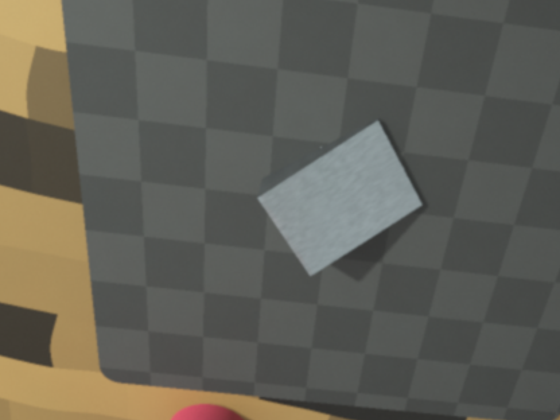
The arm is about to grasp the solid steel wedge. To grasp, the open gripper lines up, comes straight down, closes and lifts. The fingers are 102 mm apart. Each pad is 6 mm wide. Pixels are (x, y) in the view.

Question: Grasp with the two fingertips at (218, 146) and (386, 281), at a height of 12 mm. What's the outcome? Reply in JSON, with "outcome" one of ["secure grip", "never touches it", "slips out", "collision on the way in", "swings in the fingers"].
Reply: {"outcome": "secure grip"}
